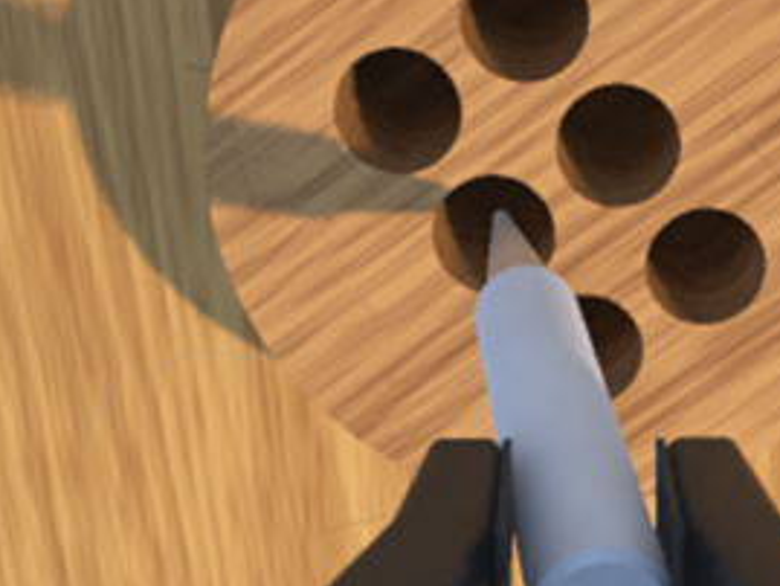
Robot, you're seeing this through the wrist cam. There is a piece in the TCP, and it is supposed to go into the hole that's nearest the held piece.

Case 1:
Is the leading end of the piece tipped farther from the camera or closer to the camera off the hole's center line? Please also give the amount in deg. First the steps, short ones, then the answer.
Leading end at (500, 217)
50 mm back along its center line: (532, 338)
If it were straight, that would be at (492, 340)
The difference has a component of 4.4 px closer to the camera
At about 8.17 px/mm, that's 4.4 / 8.17 = 0.5 mm
Its back end leans asin(0.5 / 50) = 1° that way, so its leading end points farther from the camera
Answer: 1 deg farther
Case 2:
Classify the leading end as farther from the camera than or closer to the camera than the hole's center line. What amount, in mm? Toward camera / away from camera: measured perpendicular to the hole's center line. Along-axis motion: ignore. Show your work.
Leading end at (500, 217), hole at (494, 235)
Gap along the axis ≈ 4.3 mm
Pushed straight in, it lands at (501, 209)
Its miss has a component of 26.7 px closer to the camera
Scale that way ≈ 6.78 px/mm
Offset = 26.7 / 6.78 = 3.9 mm
Answer: 3.9 mm closer
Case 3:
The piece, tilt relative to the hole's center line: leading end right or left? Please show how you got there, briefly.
Leading end at (500, 217)
50 mm back along its center line: (532, 338)
If it were straight, that would be at (492, 340)
The difference has a component of 40.3 px right
At about 8.69 px/mm, that's 40.3 / 8.69 = 4.6 mm
Its back end leans asin(4.6 / 50) = 5° that way, so its leading end points left
Answer: left
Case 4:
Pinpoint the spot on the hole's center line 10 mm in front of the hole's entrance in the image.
(492, 256)
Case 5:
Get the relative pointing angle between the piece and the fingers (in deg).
8
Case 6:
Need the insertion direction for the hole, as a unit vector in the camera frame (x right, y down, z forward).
[-0.05, -0.43, 0.90]
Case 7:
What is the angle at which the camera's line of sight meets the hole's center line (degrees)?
17
